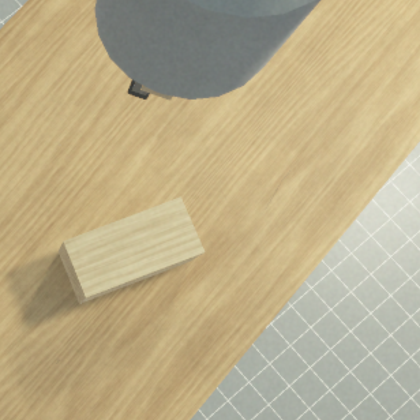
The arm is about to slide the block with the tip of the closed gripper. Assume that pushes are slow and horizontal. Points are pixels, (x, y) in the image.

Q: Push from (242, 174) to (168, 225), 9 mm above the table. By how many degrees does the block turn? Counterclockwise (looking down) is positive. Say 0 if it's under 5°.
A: 0
